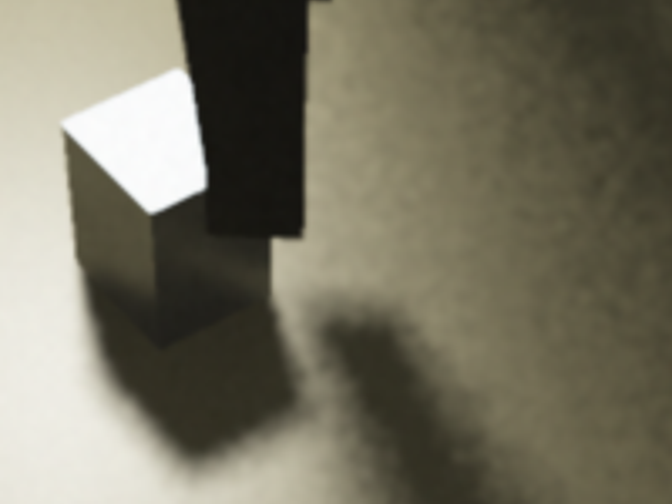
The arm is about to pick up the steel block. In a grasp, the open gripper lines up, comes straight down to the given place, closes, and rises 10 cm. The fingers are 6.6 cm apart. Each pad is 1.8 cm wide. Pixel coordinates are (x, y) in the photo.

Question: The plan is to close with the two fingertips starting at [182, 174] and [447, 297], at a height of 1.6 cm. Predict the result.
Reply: A finger hits the steel block on the way in.
